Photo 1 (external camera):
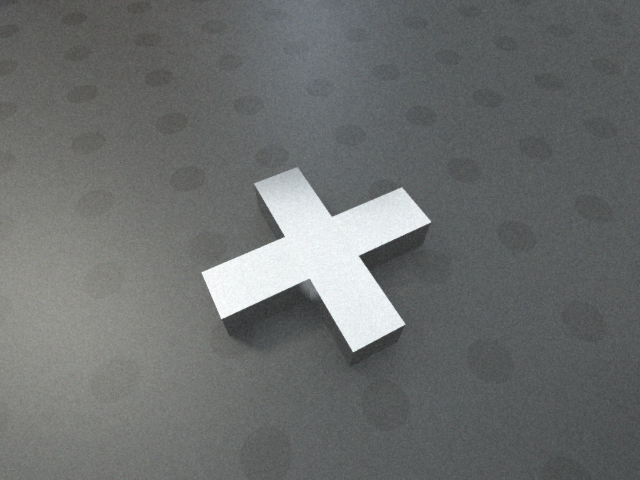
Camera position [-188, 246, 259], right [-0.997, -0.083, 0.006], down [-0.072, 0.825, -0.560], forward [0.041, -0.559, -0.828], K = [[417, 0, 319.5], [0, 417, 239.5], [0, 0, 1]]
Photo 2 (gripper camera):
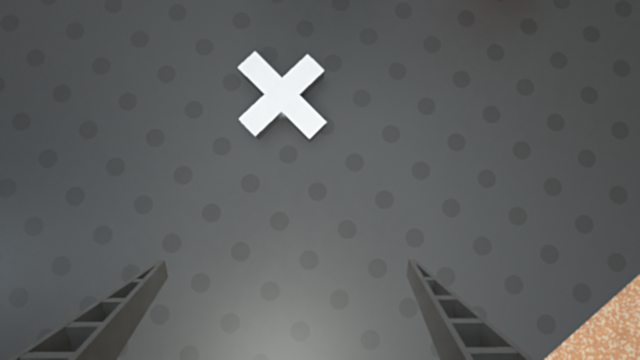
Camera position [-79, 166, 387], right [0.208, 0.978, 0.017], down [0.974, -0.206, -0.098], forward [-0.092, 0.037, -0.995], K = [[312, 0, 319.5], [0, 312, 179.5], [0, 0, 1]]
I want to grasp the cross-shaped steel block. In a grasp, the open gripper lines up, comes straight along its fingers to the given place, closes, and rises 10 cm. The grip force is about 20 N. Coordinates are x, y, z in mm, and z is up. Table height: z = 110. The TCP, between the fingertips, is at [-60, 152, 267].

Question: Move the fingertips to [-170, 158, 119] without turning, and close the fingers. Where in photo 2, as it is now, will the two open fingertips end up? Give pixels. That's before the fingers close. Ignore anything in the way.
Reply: [231, 110] and [334, 111]

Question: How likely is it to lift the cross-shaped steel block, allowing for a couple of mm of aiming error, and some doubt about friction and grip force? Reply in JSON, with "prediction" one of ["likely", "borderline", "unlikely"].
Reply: {"prediction": "borderline"}

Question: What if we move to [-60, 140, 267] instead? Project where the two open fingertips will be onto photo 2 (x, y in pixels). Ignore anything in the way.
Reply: [134, 275] and [376, 274]

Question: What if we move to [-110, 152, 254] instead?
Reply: [161, 146] and [371, 146]

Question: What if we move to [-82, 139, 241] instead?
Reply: [156, 217] and [351, 216]

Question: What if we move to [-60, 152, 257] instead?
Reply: [178, 263] and [399, 262]
